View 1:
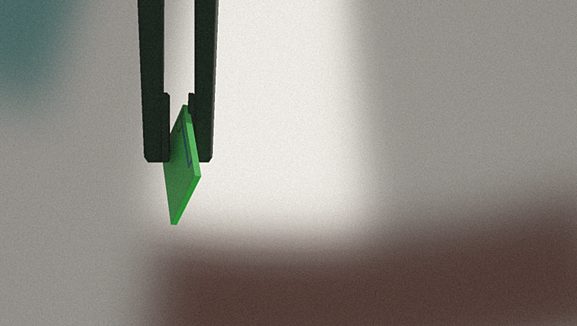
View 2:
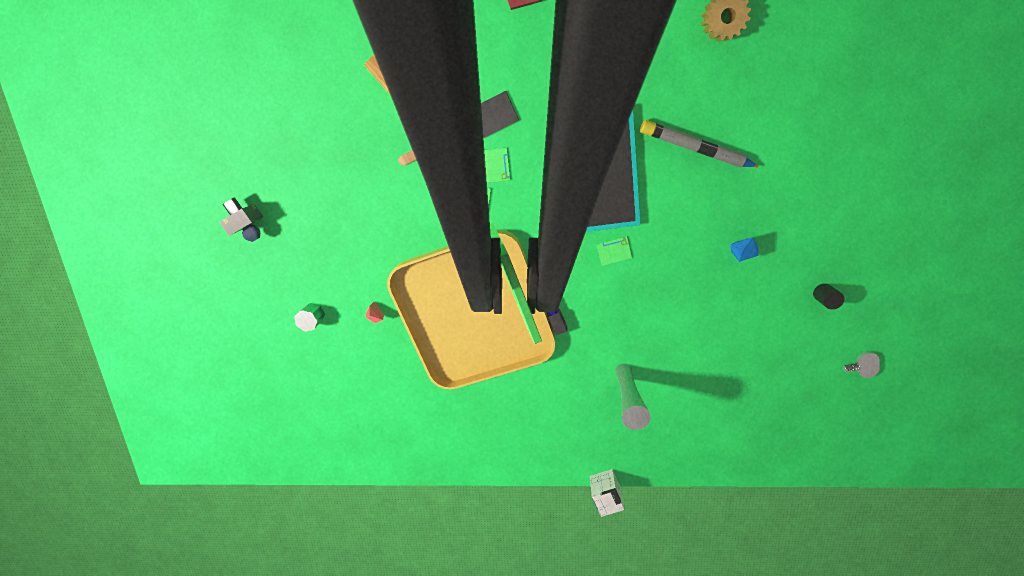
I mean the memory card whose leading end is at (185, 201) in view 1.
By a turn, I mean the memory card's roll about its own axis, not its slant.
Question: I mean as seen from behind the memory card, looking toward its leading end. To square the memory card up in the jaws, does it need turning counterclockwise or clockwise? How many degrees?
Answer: clockwise, 20°

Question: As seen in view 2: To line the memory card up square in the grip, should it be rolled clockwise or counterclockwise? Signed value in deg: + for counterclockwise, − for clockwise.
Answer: -20

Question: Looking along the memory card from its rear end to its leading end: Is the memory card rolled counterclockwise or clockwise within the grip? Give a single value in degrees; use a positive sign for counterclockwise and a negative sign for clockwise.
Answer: 20

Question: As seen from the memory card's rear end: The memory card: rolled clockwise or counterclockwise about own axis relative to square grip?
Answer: counterclockwise

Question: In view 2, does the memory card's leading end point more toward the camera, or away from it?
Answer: away

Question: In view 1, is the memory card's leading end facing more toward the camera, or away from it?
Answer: toward
